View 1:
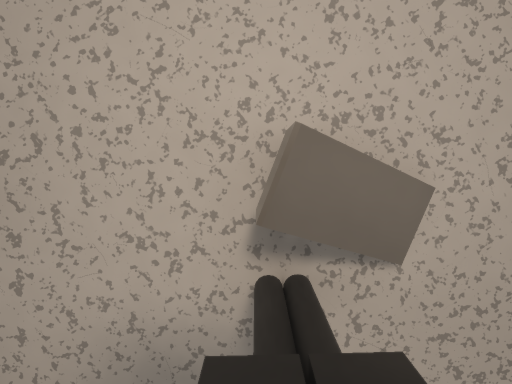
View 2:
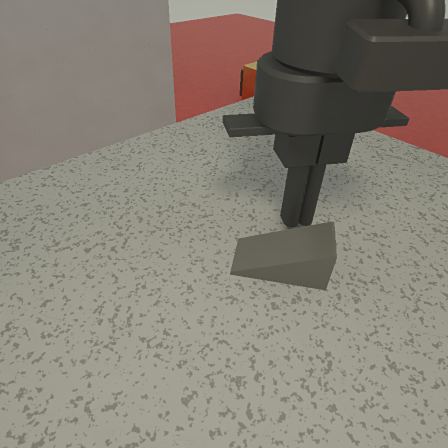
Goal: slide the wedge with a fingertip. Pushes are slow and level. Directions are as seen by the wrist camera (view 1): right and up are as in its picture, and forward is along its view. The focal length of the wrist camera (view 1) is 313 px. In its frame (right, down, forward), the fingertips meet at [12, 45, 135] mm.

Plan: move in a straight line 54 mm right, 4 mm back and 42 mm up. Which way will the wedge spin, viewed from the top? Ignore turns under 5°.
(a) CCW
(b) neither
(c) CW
a

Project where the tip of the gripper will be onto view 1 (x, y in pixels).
[412, 200]

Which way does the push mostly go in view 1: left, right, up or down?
right
